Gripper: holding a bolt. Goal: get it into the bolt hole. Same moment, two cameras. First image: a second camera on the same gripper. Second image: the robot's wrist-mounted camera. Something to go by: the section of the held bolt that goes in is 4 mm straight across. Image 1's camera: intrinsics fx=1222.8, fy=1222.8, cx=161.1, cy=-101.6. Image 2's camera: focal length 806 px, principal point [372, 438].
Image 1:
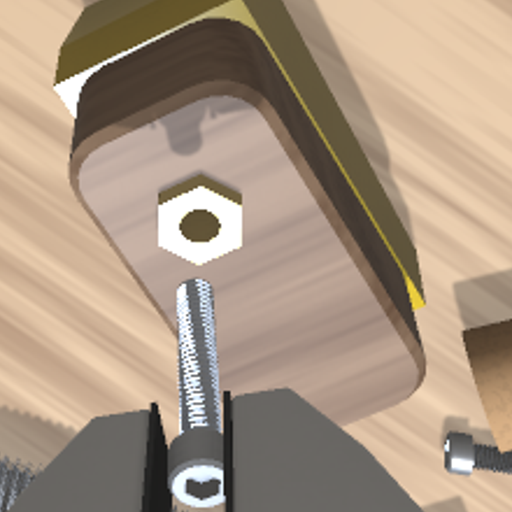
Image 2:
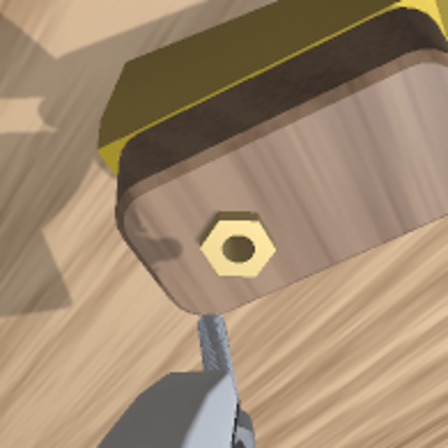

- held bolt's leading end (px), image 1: [195, 291]
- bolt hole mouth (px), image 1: [199, 226]
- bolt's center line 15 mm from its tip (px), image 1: [199, 405]
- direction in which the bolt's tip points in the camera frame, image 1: [0.00, -0.44, 0.90]
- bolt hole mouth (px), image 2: [238, 249]
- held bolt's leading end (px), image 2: [211, 323]
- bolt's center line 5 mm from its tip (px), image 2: [214, 346]
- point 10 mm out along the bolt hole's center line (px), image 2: [242, 288]
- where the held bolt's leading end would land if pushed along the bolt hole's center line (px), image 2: [207, 253]
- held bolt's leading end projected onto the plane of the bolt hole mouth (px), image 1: [192, 193]
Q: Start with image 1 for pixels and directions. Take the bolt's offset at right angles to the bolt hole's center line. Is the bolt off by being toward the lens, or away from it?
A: Toward the lens, 5 mm.
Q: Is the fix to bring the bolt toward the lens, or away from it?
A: Away from the lens, 5 mm.
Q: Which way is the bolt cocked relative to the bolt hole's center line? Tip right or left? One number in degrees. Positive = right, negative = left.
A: -1
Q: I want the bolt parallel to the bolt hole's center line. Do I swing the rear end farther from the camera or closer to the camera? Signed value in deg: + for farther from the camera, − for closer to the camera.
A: -3
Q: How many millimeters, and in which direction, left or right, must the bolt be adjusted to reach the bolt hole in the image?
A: 1 mm, right
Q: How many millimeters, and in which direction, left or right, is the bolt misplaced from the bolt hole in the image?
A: 1 mm, left
